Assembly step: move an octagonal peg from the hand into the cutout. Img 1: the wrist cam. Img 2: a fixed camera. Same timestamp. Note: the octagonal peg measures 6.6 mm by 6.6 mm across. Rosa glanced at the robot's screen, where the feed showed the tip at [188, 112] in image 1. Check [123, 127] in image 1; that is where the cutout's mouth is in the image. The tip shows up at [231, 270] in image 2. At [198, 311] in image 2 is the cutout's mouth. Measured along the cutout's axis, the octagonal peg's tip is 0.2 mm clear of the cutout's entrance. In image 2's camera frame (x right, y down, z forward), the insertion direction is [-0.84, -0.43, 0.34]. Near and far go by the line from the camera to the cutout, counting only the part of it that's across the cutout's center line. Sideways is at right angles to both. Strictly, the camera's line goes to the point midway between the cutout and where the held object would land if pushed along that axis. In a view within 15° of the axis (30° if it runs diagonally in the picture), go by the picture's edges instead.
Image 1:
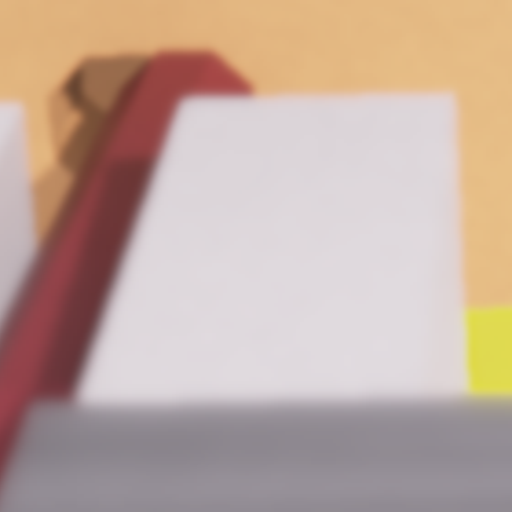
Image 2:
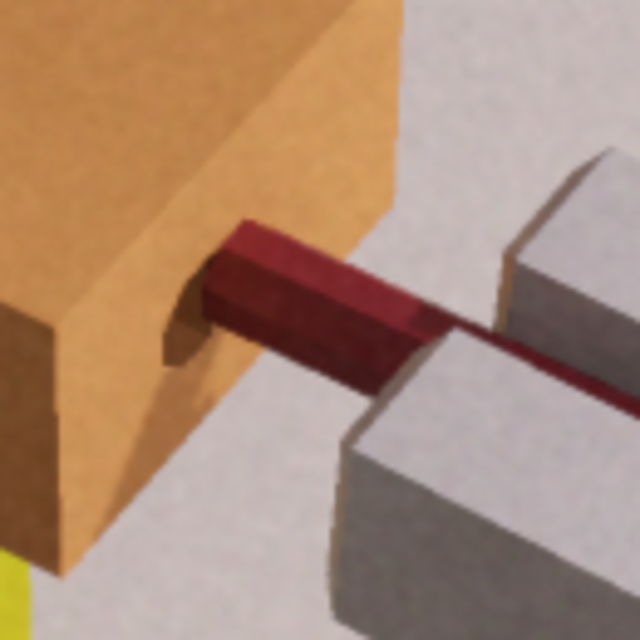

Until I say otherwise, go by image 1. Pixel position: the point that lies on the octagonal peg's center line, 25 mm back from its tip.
[77, 369]
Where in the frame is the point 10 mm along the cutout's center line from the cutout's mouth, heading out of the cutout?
[82, 219]
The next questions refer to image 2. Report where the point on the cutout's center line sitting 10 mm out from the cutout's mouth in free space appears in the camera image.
[340, 378]
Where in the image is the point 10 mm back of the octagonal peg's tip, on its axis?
[372, 336]
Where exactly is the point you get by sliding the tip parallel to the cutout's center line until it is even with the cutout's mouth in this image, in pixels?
[228, 269]
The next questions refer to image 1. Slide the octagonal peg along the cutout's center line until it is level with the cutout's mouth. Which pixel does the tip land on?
[189, 110]
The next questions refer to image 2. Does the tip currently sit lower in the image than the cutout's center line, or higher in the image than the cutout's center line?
Higher
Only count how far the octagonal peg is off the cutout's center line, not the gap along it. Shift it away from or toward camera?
Toward
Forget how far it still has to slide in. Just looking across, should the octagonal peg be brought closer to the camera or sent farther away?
closer
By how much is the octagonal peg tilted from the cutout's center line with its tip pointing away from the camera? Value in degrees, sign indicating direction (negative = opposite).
1
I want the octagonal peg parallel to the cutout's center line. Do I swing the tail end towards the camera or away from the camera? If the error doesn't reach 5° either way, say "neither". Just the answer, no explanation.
neither
